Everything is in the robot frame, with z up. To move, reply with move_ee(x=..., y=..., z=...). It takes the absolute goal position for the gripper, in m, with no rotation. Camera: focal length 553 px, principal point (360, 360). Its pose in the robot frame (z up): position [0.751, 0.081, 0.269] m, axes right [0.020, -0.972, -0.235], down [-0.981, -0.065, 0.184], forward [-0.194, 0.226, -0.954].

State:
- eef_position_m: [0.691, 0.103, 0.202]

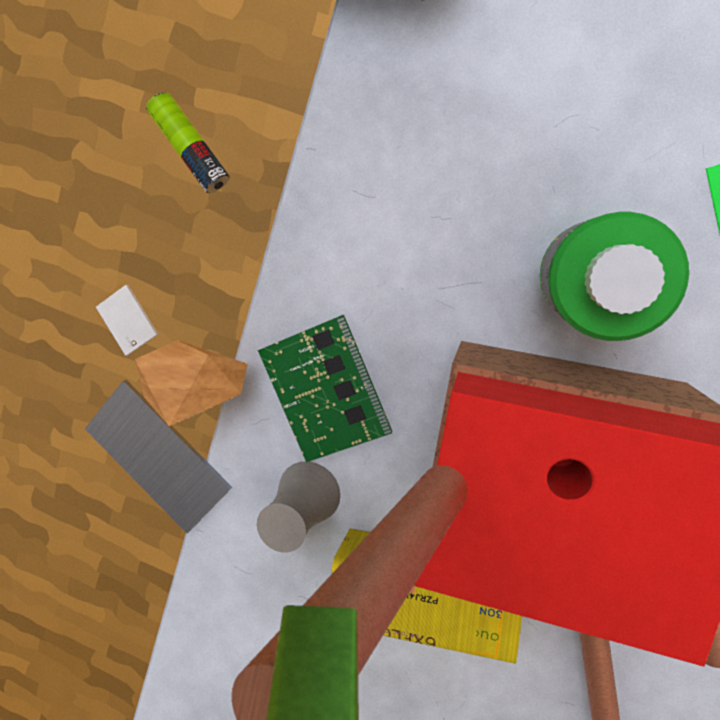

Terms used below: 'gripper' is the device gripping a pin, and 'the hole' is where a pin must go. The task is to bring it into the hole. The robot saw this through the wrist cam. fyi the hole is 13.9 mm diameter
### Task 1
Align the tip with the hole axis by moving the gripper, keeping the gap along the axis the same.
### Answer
move_ee(x=0.684, y=0.065, z=0.202)
